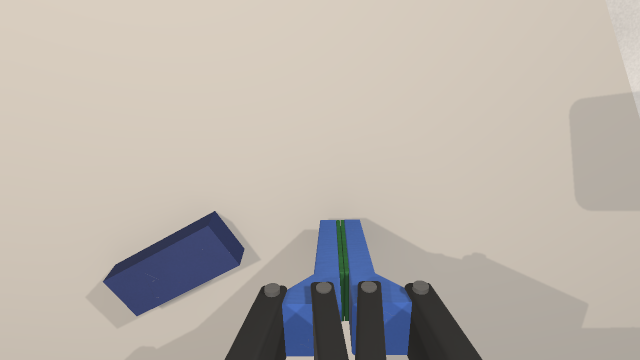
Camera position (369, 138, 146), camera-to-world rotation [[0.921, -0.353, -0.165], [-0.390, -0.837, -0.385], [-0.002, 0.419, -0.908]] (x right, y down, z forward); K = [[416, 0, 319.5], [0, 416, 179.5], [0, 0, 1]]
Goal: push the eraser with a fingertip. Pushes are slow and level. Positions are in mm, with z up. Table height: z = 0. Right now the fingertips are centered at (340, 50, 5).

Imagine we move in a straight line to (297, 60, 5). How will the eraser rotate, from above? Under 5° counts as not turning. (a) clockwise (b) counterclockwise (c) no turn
c
